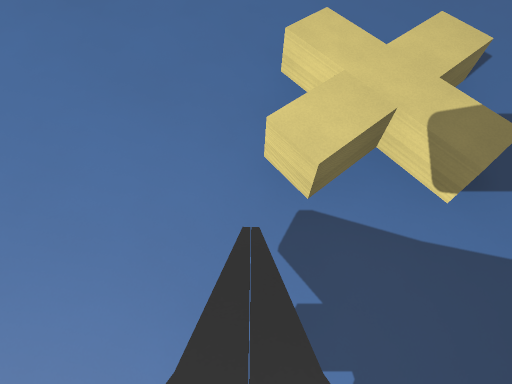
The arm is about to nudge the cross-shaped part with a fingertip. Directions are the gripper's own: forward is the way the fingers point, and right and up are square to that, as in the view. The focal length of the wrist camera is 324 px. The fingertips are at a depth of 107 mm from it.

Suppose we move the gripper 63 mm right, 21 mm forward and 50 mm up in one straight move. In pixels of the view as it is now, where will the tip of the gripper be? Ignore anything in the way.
(438, 87)

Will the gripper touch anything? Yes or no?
No

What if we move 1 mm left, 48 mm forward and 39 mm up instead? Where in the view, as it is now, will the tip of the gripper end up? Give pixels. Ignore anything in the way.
(249, 108)

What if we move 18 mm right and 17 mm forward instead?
(297, 223)

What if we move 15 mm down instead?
(250, 283)

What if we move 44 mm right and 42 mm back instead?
(456, 346)

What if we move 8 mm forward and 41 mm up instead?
(252, 116)

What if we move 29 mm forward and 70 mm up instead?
(253, 19)
